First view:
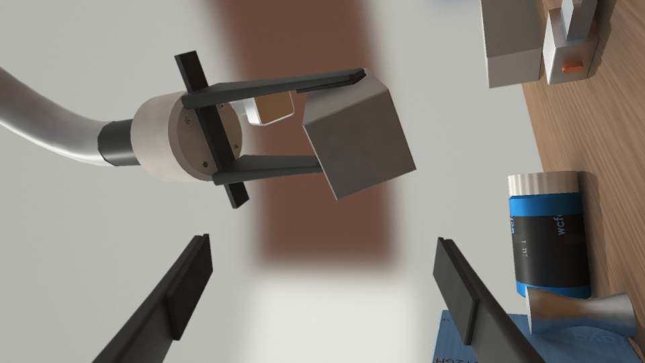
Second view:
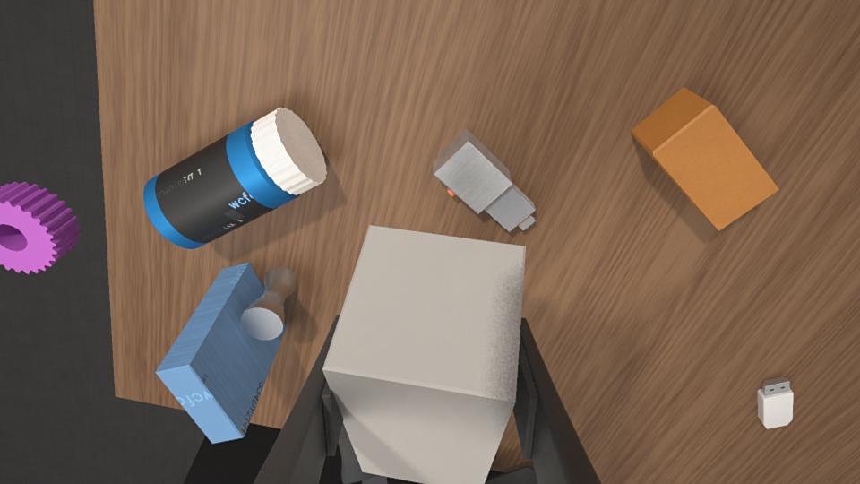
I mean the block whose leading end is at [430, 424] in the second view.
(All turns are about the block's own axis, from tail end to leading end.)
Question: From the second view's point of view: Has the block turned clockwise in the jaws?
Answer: yes
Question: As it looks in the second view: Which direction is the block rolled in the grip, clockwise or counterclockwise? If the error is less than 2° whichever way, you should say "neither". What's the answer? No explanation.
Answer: clockwise
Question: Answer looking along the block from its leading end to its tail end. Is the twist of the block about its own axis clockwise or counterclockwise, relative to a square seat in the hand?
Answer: counterclockwise
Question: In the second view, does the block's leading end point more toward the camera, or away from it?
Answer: away
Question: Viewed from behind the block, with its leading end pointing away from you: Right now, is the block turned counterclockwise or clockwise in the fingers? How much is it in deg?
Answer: 9° clockwise
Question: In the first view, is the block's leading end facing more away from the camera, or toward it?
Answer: toward
